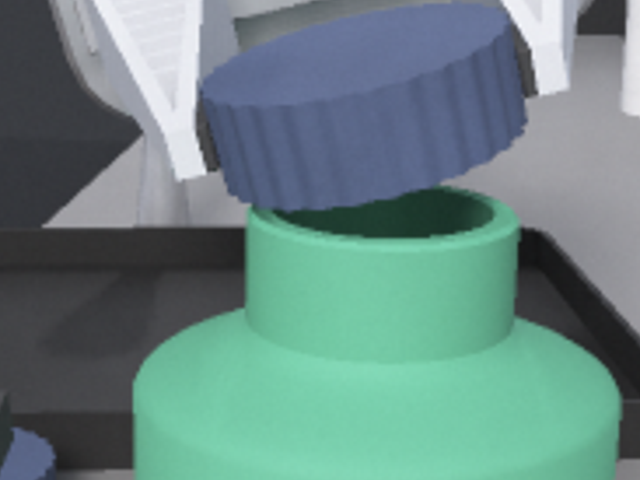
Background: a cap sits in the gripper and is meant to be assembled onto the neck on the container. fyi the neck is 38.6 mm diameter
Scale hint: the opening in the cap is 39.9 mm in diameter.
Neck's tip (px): [382, 209]
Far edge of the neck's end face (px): [383, 179]
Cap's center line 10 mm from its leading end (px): [360, 82]
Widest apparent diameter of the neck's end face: 261 px
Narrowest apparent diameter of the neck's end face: 64 px
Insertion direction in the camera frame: [-0.03, 0.95, 0.30]
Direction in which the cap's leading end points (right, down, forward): [0.22, 0.89, 0.40]
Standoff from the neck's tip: 7 mm
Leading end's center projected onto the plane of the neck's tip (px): [373, 196]
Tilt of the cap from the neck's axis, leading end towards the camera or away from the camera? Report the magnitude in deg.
Away, 6.9°
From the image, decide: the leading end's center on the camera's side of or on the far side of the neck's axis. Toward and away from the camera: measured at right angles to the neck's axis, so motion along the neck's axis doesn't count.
Far side
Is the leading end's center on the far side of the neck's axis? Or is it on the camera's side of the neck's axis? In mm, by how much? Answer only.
Far side, 7 mm
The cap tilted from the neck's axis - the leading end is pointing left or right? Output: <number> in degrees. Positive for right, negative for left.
14.0
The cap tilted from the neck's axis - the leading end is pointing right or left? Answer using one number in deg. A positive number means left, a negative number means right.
-14.0
